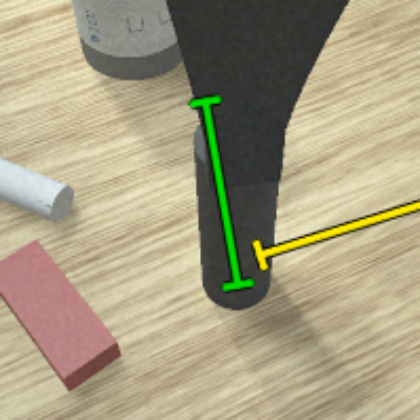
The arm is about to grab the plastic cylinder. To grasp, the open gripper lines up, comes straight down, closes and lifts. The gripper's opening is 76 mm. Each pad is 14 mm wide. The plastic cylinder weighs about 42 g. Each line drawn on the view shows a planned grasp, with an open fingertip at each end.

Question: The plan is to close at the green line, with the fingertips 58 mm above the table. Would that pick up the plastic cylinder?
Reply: Yes.
